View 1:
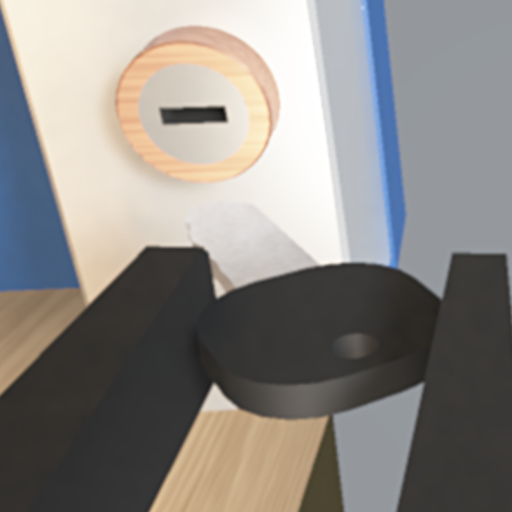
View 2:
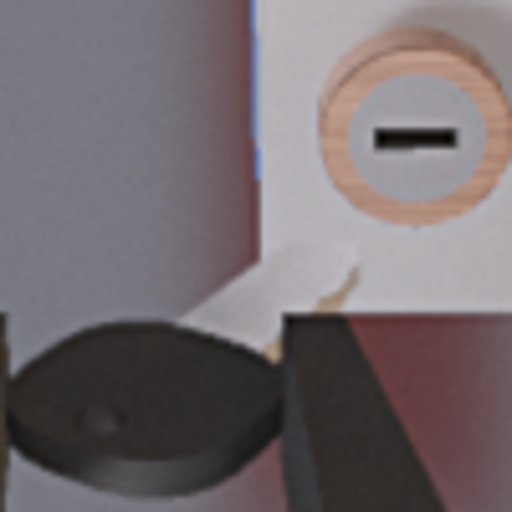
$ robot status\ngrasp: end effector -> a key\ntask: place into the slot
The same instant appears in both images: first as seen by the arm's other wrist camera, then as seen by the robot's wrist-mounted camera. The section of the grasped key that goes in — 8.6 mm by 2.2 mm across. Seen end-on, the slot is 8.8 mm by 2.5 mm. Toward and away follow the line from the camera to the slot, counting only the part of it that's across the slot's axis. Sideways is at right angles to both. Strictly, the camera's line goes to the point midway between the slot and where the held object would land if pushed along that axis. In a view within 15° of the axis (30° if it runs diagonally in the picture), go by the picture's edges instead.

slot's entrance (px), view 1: (194, 115)
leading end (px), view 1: (206, 212)
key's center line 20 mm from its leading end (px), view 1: (273, 280)
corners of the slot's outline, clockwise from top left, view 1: (158, 107), (225, 105), (228, 122), (162, 124)
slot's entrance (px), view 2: (416, 138)
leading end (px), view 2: (346, 252)
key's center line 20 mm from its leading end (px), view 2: (229, 340)
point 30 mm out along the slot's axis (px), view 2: (442, 248)
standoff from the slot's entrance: 30.7 mm
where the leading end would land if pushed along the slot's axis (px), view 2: (332, 139)
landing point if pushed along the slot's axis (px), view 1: (260, 112)
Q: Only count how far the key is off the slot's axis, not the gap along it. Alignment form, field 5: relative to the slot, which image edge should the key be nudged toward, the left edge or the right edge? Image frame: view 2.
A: Right edge
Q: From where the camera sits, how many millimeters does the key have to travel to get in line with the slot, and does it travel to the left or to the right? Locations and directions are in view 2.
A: 8.7 mm, to the right
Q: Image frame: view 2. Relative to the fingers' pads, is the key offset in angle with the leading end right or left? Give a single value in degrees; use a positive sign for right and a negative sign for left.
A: +35
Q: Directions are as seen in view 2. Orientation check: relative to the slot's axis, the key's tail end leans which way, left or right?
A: left
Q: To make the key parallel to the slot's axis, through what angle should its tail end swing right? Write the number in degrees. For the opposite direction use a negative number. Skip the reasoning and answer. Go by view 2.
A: +31
